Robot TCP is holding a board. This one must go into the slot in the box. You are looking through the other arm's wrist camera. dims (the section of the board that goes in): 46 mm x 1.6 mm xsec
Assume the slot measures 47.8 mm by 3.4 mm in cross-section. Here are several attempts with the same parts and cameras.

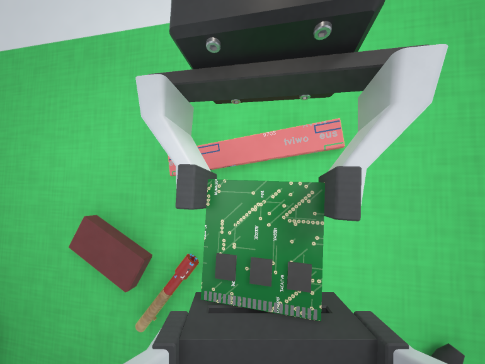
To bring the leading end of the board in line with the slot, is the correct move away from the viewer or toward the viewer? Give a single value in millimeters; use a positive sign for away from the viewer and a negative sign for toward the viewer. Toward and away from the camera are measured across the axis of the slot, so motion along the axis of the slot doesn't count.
2.8

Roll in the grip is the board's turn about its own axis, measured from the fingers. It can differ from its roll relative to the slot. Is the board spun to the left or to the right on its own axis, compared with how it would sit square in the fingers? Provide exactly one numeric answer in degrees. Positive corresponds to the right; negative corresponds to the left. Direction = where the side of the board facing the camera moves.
0

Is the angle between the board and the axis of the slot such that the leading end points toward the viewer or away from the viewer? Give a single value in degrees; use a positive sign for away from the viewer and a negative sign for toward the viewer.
-5
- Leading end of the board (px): [256, 309]

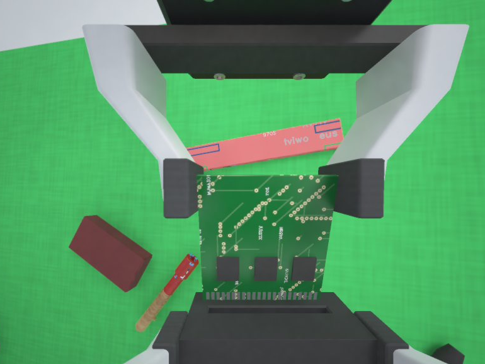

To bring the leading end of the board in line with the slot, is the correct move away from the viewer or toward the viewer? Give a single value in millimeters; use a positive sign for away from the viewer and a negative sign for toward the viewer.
0.6

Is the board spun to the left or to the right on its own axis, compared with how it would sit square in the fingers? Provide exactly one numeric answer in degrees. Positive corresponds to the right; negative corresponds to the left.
0

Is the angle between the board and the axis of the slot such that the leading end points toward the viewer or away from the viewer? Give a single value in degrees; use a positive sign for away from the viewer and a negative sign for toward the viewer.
14
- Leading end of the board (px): [261, 298]
